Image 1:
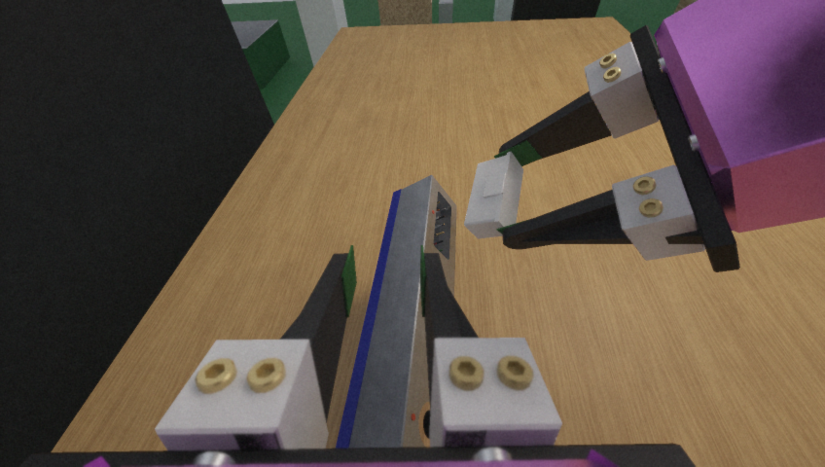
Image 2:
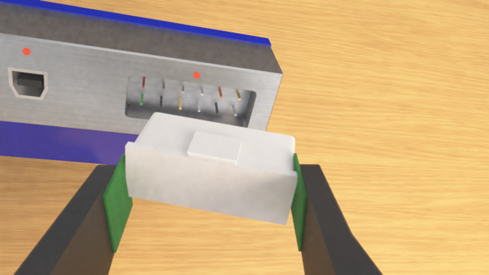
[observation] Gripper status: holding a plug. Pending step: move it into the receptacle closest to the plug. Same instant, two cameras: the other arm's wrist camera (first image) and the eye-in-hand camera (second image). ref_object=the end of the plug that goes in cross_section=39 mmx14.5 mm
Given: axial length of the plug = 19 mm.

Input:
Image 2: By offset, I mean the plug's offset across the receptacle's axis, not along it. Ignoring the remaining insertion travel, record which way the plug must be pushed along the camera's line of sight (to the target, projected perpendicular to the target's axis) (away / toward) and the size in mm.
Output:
Toward, 2.0 mm
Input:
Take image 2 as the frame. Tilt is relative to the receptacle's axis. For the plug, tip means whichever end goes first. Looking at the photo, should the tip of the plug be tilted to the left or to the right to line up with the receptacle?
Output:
To the left.
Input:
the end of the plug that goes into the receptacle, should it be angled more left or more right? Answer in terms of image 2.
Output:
left
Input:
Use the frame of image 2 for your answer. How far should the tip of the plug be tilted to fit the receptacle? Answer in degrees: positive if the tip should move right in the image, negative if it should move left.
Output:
-15°
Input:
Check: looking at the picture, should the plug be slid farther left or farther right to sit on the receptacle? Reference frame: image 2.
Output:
Farther left
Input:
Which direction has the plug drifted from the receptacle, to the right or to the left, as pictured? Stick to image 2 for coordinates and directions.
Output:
It has drifted to the right.
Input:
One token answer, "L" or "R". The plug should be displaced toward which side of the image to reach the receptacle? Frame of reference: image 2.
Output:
L
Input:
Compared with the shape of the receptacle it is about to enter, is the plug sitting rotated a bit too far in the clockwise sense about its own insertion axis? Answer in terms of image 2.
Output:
No
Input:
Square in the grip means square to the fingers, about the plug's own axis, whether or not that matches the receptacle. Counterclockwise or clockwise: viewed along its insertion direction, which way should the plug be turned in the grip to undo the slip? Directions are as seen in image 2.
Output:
It should be turned counterclockwise in the grip.
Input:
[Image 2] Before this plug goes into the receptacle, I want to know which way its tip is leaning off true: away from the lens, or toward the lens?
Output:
Away from the lens
